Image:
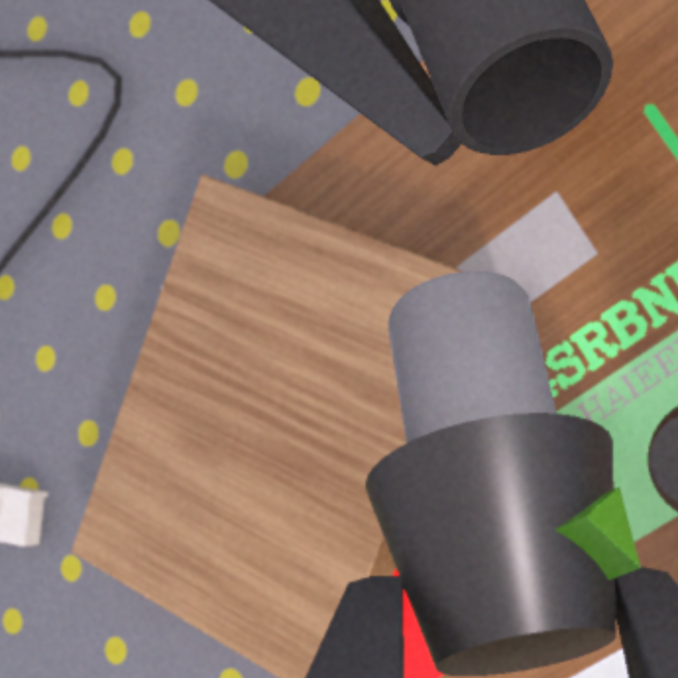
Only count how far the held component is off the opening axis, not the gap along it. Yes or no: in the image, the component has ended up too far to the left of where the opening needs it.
Yes
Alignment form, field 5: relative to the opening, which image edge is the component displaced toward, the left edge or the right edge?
Left edge
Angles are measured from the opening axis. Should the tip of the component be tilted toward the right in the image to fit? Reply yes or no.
no
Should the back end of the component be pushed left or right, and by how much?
Right, 8°
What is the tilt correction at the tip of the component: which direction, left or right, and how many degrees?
Left, 8°
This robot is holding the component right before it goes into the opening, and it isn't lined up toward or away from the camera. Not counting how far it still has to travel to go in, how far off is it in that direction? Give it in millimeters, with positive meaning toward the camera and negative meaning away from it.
-6.1 mm
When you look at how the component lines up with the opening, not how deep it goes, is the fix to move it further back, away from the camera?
No
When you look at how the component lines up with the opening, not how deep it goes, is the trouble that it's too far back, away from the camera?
Yes
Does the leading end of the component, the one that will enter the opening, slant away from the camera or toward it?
away
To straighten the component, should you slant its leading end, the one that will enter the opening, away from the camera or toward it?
toward
